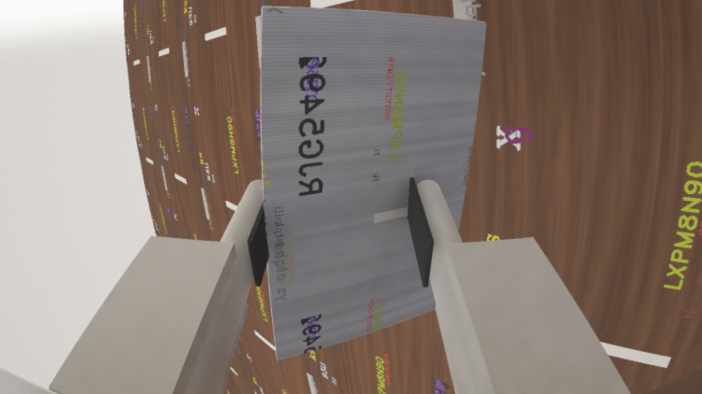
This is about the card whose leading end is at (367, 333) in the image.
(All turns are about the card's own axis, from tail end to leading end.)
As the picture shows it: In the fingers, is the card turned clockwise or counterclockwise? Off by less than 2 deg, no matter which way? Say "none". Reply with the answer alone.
Counterclockwise
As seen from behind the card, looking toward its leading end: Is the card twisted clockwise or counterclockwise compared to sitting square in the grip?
Counterclockwise
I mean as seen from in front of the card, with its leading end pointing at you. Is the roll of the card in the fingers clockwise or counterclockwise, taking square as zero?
Clockwise
